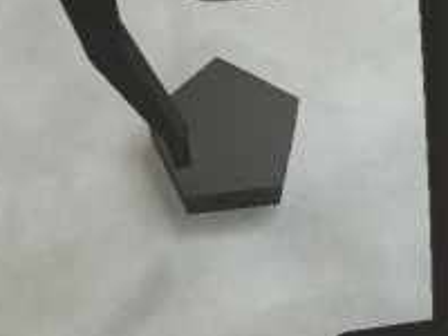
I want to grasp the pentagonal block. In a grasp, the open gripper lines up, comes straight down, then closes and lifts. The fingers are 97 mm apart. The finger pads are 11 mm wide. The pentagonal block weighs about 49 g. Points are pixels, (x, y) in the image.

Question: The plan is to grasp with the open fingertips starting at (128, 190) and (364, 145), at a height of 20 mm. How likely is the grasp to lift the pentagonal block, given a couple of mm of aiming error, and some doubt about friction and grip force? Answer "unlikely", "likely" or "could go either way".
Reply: could go either way
